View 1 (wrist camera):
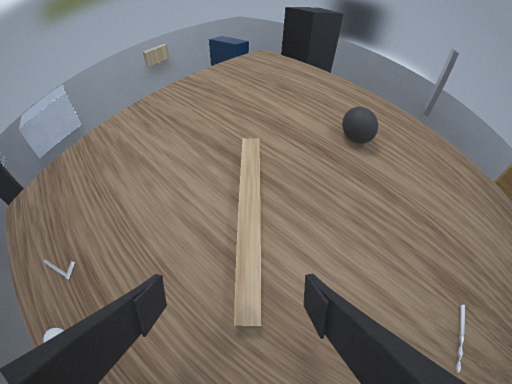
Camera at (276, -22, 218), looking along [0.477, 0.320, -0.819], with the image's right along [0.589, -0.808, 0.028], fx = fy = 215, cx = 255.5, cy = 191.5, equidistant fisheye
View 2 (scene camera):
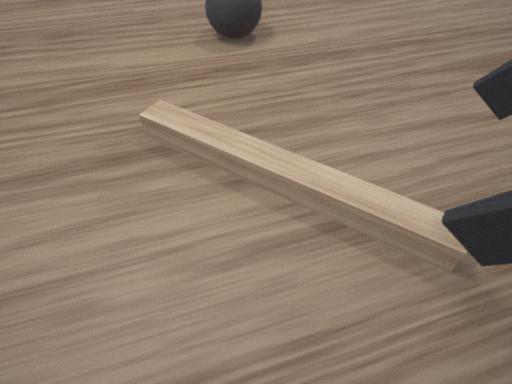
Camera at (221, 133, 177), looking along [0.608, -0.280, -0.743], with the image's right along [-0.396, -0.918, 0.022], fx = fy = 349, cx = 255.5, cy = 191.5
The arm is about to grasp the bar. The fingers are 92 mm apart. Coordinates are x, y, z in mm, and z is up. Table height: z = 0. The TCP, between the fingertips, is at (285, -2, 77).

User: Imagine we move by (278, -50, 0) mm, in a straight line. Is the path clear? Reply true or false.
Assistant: true
